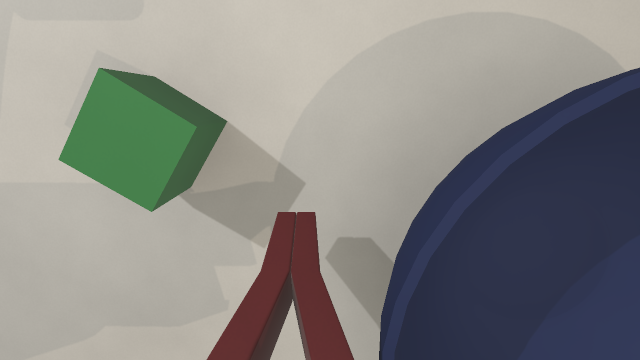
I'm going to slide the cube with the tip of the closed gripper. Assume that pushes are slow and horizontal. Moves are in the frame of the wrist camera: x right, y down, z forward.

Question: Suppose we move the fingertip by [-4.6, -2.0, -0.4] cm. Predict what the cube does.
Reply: It slides, and turns clockwise by about 15° (seen from above).
